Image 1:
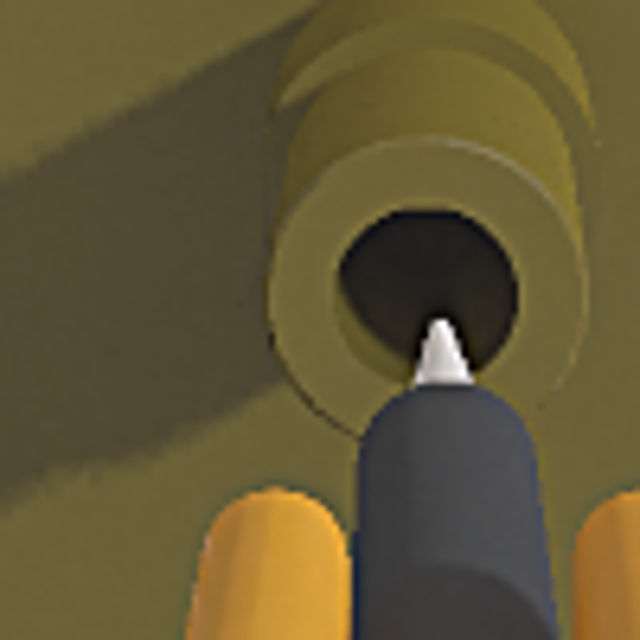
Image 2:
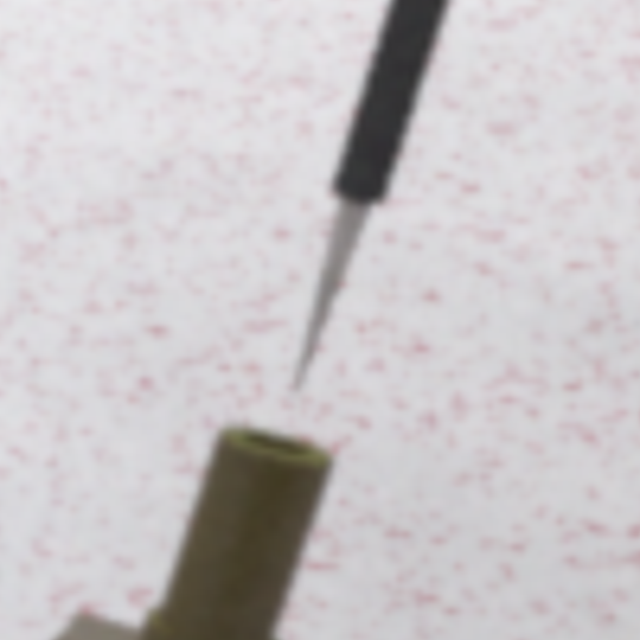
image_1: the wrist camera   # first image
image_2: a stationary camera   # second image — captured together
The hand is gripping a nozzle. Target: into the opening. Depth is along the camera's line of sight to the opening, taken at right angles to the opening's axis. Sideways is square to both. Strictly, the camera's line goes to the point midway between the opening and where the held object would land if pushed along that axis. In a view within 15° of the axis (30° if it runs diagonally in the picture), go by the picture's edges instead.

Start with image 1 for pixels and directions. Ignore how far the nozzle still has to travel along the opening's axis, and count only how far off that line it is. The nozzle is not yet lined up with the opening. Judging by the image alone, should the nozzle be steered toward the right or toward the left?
Toward the left
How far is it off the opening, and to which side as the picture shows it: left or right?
0.9 mm to the right
